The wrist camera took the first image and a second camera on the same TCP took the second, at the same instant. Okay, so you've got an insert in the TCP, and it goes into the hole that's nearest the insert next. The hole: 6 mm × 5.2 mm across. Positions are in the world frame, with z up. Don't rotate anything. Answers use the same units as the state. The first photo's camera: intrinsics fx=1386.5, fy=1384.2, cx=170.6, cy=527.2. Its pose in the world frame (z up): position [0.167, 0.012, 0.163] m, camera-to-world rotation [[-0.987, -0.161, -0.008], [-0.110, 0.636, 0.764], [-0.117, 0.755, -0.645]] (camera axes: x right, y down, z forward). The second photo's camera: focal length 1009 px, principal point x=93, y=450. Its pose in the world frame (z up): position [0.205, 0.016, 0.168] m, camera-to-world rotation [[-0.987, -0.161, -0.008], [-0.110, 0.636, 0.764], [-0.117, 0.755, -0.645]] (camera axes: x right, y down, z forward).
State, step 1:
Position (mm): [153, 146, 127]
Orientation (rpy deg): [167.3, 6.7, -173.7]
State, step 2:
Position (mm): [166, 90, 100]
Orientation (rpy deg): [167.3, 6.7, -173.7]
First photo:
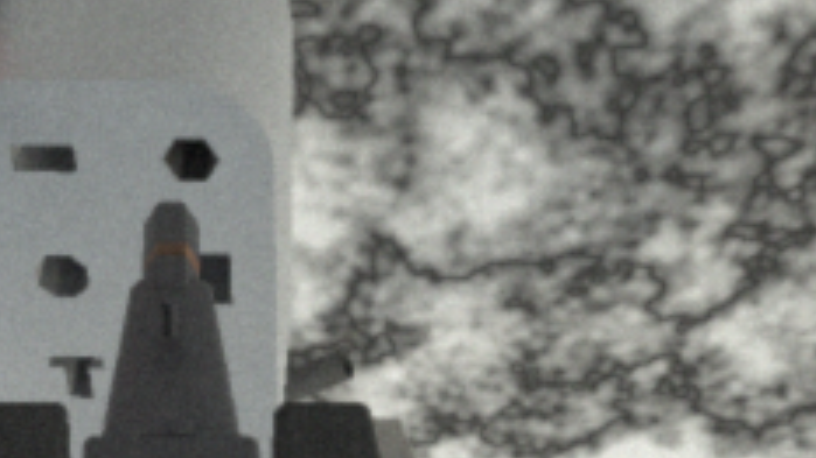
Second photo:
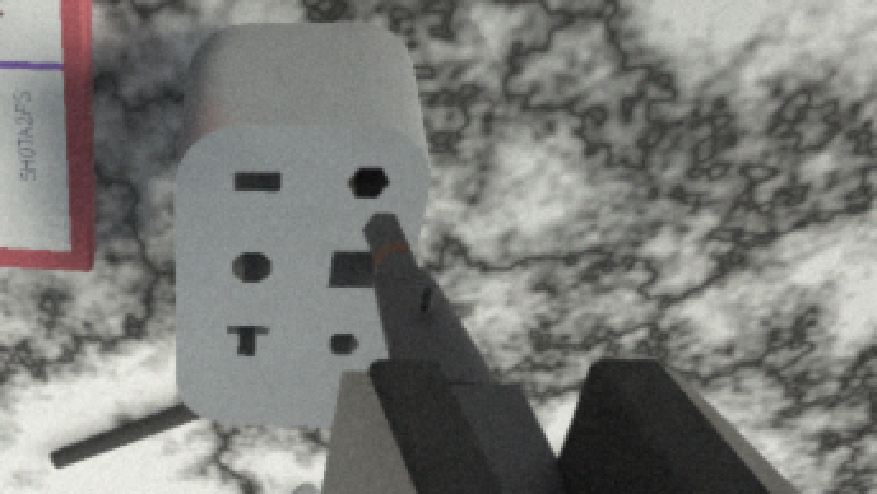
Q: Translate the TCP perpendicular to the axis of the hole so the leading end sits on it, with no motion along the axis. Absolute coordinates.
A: [165, 94, 100]

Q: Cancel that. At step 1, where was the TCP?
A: [153, 146, 127]
